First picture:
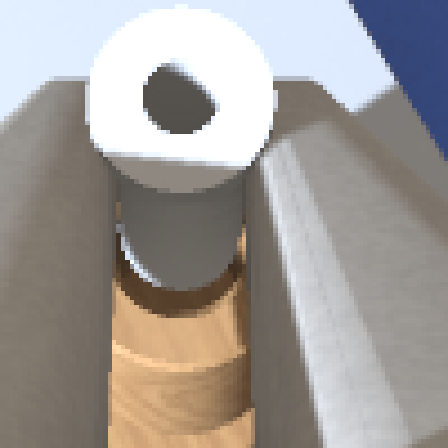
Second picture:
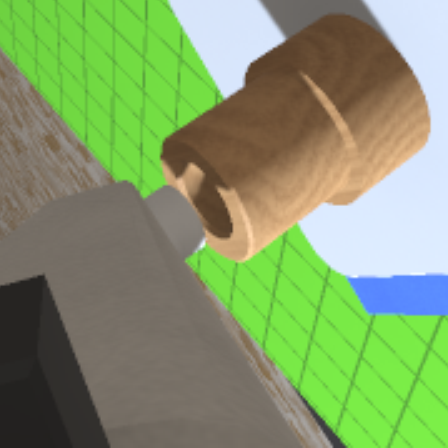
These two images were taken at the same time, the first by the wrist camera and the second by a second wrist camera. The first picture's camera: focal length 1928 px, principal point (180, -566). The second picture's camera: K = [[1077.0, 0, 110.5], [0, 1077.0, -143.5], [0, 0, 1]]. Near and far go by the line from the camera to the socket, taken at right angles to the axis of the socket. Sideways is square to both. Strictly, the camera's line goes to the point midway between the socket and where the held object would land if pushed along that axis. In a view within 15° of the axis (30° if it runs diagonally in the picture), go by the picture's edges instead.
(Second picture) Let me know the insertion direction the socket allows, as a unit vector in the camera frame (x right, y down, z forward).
[0.80, -0.39, 0.46]
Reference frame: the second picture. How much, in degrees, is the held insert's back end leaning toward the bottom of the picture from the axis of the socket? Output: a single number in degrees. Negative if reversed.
0
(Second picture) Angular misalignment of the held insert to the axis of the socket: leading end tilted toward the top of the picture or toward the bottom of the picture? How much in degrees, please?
0°
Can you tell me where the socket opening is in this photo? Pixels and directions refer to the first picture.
(180, 238)
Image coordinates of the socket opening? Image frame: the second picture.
(202, 199)
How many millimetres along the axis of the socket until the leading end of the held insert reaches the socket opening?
3 mm
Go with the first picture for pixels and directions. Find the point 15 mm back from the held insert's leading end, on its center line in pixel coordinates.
(180, 141)
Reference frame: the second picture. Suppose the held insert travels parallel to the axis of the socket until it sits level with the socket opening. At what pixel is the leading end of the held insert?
(204, 200)
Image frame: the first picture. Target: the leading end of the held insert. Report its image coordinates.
(180, 226)
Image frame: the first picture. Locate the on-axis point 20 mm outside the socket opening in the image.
(180, 125)
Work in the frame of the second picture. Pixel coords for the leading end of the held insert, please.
(182, 216)
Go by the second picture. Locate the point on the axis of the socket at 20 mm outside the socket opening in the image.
(65, 296)
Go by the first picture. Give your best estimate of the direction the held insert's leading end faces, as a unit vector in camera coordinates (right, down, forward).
[0.00, 0.66, 0.75]
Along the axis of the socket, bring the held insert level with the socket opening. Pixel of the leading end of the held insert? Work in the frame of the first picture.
(180, 244)
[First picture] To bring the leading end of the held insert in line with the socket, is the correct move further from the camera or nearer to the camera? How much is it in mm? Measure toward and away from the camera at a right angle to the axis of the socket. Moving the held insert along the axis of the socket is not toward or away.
0 mm
